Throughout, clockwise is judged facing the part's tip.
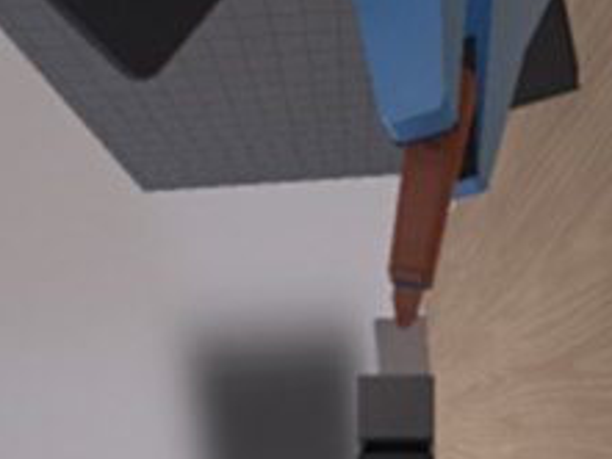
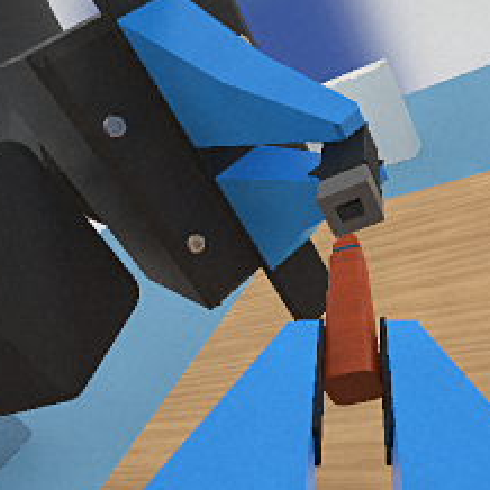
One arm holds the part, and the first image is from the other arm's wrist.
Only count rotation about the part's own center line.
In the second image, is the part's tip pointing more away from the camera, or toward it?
away
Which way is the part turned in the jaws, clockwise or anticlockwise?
clockwise
